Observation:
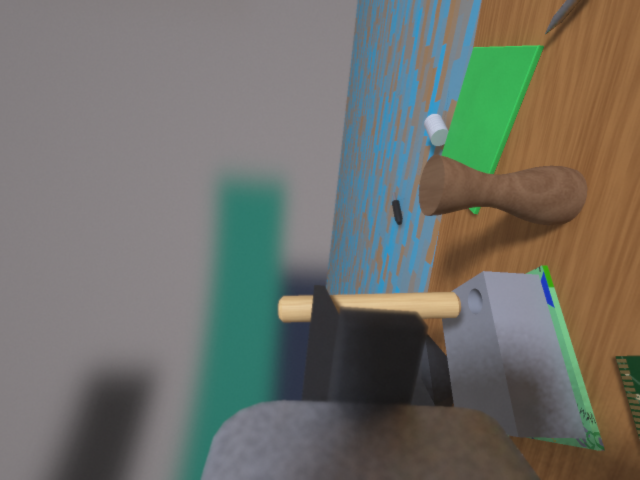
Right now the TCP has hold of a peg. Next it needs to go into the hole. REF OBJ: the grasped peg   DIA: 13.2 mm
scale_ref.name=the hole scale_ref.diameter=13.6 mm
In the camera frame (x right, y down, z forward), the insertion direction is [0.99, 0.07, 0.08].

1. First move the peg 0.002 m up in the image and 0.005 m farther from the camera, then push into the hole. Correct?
Not yet. Tilt the peg's tail end 5° up in the image and 6° closer to the camera, pivoting on its leading end. Then make that move, and guide it straight in.
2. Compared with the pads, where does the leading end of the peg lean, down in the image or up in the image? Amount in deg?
up, 8°
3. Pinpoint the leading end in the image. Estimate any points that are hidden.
(457, 304)
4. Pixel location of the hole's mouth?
(474, 301)
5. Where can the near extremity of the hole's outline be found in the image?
(482, 301)
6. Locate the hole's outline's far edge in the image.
(468, 301)
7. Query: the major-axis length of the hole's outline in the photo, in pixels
26 px
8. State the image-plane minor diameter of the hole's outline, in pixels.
14 px
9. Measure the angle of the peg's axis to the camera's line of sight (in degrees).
68°
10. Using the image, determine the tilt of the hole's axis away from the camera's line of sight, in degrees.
59°
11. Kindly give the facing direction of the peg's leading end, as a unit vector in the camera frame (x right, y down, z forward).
[1.00, -0.03, 0.00]
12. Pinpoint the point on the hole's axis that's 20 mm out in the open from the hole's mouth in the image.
(438, 299)
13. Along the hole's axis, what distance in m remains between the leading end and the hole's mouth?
0.012 m
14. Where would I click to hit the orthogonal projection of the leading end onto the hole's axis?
(452, 300)
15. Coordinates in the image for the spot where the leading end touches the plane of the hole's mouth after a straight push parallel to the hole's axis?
(480, 305)
